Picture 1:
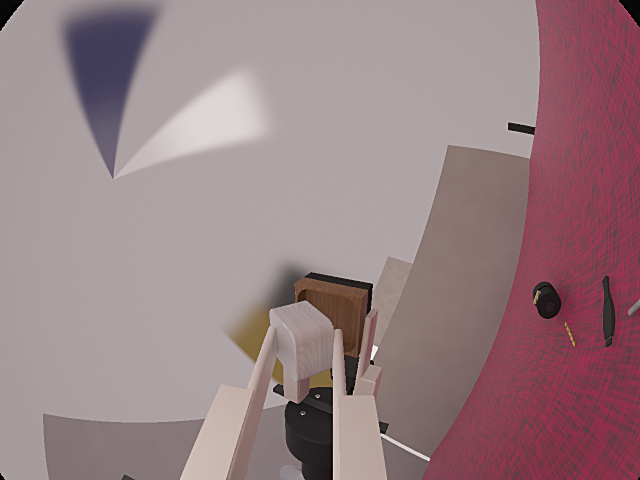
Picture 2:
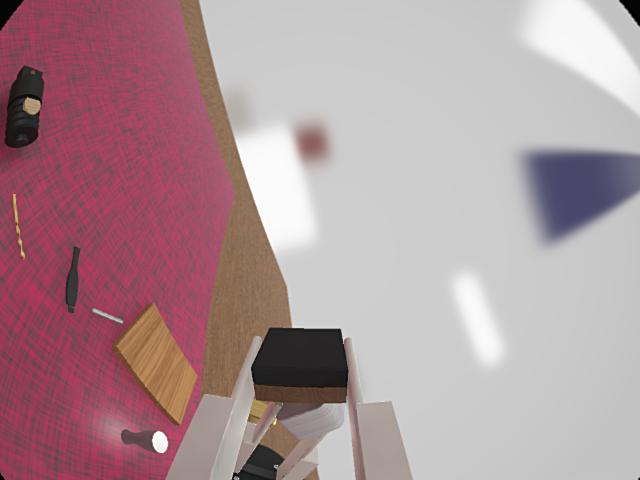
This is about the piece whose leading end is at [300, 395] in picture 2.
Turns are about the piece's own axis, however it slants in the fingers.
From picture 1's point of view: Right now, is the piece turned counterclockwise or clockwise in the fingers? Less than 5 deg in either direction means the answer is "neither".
neither
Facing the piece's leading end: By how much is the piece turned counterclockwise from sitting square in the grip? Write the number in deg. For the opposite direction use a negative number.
-2
